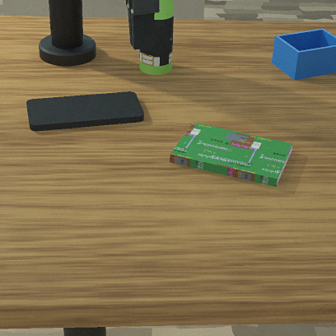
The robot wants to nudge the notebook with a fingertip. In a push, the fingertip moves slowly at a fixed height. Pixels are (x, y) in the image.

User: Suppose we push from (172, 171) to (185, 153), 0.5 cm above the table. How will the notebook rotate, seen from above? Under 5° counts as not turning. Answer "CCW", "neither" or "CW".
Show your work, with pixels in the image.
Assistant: In the image, it goes mostly up.
The center of mass is at (232, 152).
The push's line passes left of the center of mass.
Pushing up, left of the center of mass, turns it clockwise.
Answer: CW
